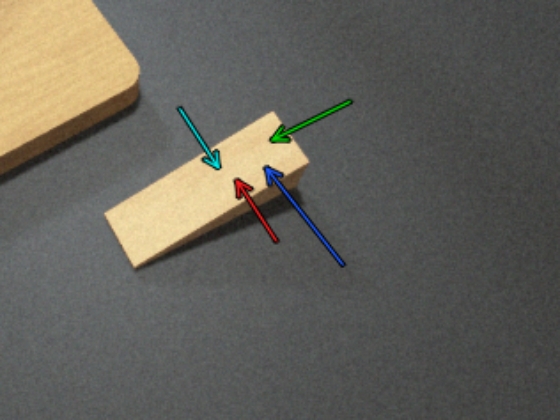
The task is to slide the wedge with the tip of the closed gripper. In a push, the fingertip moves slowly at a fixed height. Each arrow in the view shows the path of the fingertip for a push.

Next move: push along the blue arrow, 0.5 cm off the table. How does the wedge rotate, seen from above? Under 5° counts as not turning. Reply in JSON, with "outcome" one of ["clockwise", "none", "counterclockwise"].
{"outcome": "counterclockwise"}
